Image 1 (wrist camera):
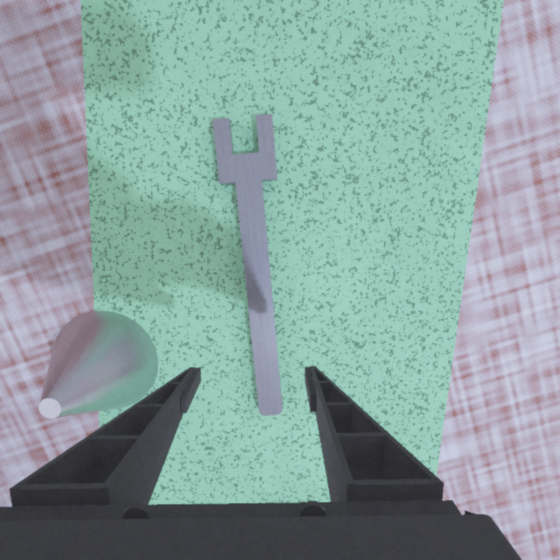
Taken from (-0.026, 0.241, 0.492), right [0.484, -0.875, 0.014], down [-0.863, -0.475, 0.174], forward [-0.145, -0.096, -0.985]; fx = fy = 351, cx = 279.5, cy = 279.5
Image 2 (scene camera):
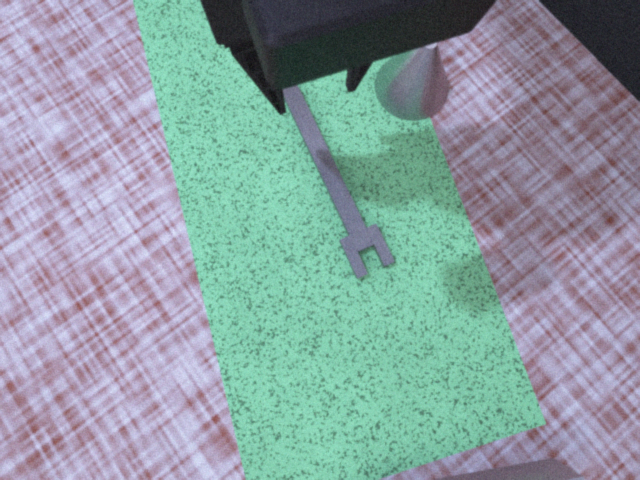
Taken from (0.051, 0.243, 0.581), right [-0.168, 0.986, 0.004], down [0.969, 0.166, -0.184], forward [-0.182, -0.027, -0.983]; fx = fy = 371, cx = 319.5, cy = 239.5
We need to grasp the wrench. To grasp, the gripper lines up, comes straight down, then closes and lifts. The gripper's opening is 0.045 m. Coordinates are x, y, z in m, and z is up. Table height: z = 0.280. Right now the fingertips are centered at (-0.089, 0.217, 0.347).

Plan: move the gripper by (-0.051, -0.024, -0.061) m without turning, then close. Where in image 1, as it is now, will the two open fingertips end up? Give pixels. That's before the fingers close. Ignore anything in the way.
(218, 415) and (289, 414)

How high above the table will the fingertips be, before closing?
0.006 m

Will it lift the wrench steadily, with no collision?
No.

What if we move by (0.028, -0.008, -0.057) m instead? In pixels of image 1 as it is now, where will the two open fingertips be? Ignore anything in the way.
(254, 298) and (331, 298)

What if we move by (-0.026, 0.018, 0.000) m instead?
(137, 403) and (239, 402)

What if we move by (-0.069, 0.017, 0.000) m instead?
(100, 480) and (198, 479)

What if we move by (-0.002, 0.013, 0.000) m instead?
(172, 363) and (276, 363)

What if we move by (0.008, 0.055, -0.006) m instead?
(99, 296) and (202, 295)

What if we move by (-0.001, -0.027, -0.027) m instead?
(257, 376) and (343, 375)

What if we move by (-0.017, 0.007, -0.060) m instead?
(198, 349) and (272, 348)

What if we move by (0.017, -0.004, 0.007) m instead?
(225, 350) and (334, 349)
